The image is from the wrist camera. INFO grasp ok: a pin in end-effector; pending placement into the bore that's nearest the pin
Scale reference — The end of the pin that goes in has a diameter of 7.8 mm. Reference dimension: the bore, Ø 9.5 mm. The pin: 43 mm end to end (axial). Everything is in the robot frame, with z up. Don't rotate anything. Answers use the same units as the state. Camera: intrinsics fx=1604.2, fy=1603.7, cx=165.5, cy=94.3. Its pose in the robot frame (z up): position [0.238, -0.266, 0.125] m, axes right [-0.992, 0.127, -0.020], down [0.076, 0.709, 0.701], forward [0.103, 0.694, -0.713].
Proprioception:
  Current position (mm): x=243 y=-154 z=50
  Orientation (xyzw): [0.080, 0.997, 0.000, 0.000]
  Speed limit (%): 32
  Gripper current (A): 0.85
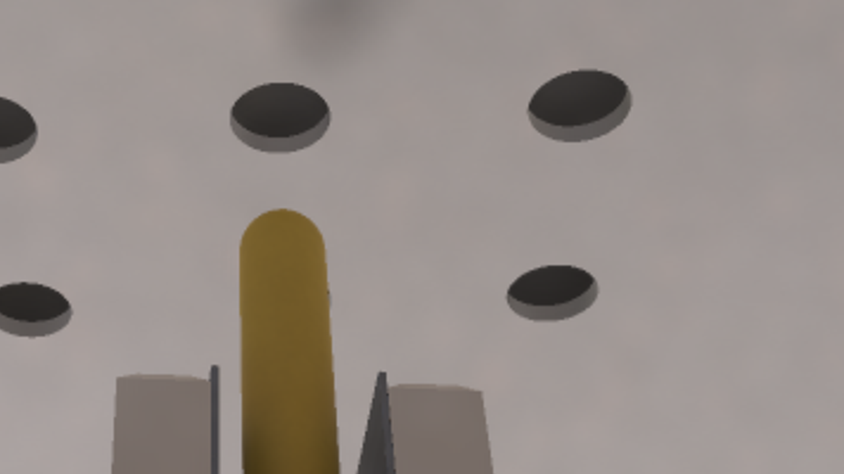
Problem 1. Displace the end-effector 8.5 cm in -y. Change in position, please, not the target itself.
x=0 y=-85 z=0
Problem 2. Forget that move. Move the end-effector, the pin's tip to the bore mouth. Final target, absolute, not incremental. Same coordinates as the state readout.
x=242 y=-158 z=41
